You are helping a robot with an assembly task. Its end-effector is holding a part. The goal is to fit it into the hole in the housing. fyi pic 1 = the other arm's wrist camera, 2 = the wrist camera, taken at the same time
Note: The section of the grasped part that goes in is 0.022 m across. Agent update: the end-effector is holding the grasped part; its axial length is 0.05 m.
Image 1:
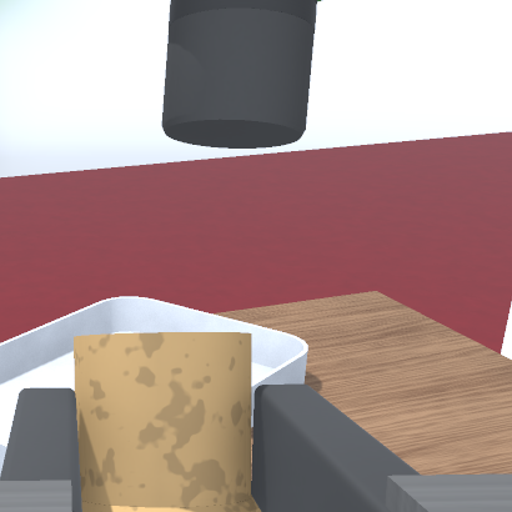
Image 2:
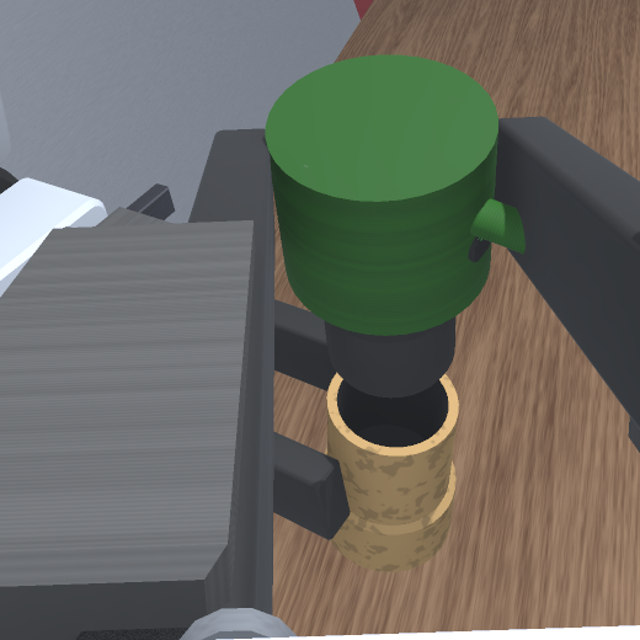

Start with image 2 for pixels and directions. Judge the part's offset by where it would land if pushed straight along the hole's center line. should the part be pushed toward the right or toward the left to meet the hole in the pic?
toward the right
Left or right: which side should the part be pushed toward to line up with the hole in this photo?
right
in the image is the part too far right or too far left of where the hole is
too far left
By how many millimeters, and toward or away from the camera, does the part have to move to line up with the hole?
12.6 mm away from the camera.
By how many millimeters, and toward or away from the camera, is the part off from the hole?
12.6 mm toward the camera.
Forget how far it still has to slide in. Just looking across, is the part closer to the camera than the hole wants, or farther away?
closer
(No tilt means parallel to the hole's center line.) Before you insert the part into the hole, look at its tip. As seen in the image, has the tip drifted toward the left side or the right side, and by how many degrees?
The right side, 3.7 degrees
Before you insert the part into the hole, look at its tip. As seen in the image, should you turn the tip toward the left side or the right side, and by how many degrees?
The left side, 3.7 degrees
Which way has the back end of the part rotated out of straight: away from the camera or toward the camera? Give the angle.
Toward the camera, 3.1°
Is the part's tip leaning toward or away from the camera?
It's leaning away from the camera.
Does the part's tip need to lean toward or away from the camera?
It needs to lean toward the camera.
